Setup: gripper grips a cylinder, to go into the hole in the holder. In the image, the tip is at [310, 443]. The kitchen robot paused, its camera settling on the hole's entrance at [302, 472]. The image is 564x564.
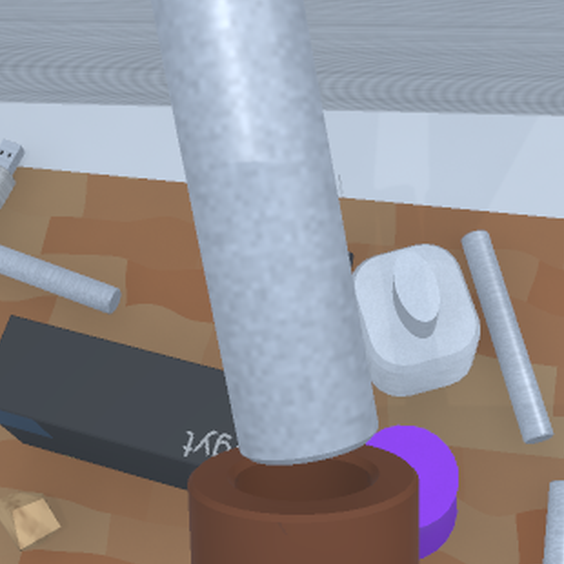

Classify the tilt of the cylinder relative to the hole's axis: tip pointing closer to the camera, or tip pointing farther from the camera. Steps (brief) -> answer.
If it were straight, the cylinder would be seen about 72° from end-on
It's seen about 75° from end-on
Its back end leans 75 - 72 = 3° farther from the camera, so its tip points closer to the camera
=> closer
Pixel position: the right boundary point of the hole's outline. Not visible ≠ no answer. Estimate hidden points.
[371, 471]
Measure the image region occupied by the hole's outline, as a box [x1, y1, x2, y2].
[234, 450, 371, 498]
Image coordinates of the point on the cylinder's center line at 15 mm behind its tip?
[271, 235]
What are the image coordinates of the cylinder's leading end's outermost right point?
[372, 432]
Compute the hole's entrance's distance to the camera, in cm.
7.8 cm
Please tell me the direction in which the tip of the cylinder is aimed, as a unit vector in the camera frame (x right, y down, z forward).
[0.19, 0.97, 0.14]
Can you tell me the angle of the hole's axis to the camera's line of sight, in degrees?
70
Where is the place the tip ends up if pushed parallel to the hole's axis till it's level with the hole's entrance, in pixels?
[311, 488]
